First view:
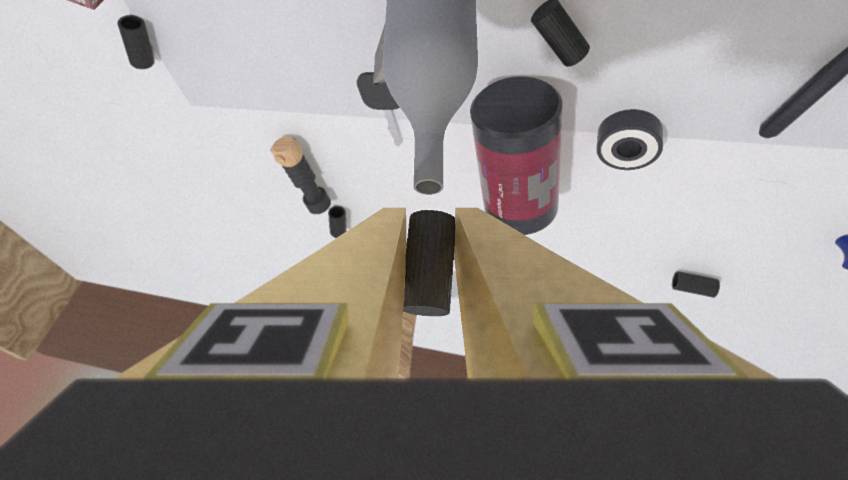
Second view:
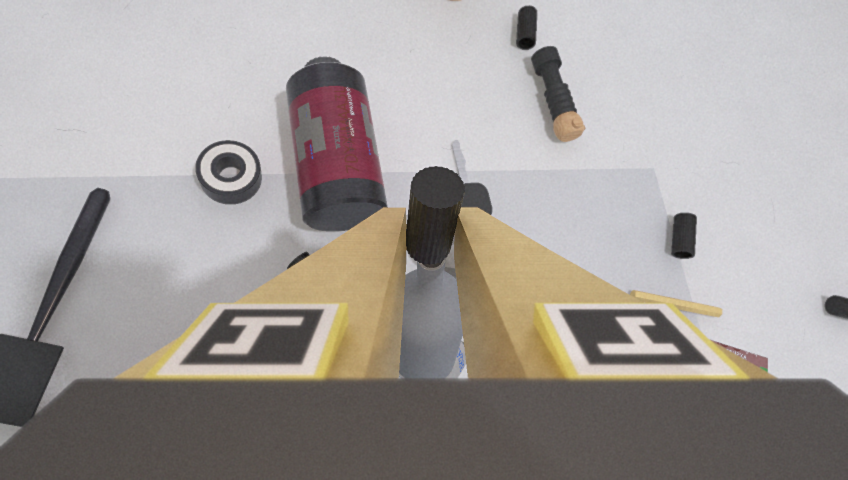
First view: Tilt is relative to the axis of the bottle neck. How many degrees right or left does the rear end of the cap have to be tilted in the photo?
4° right.

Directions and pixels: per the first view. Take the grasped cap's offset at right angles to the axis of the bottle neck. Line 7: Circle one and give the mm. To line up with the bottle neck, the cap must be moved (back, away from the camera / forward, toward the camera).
Back, away from the camera, 1.3 mm

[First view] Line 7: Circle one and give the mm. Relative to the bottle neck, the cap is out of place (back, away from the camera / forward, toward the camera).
Forward, toward the camera, 1.3 mm

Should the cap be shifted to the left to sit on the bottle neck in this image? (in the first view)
Yes

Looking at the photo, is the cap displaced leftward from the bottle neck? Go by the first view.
No

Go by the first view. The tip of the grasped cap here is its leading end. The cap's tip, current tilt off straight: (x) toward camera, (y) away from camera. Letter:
x

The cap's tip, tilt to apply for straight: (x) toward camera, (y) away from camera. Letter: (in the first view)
y

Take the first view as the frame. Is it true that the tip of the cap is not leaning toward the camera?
No
